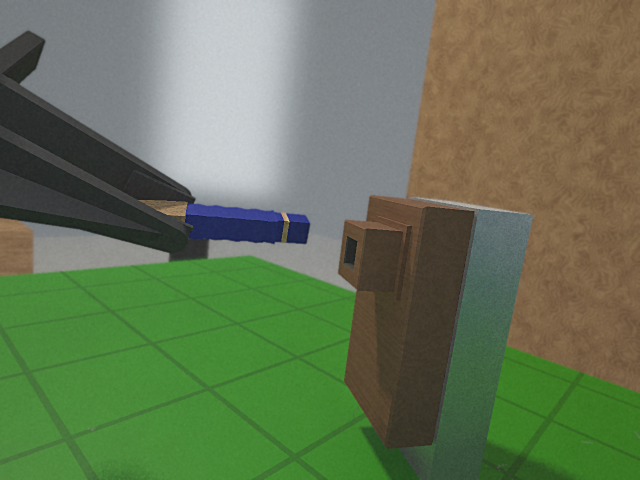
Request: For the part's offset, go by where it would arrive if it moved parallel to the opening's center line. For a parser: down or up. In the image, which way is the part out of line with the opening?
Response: up
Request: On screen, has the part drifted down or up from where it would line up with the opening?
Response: Up
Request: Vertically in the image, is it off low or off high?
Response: High
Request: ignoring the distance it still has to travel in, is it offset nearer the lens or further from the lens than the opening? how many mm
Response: further from the lens, 14 mm
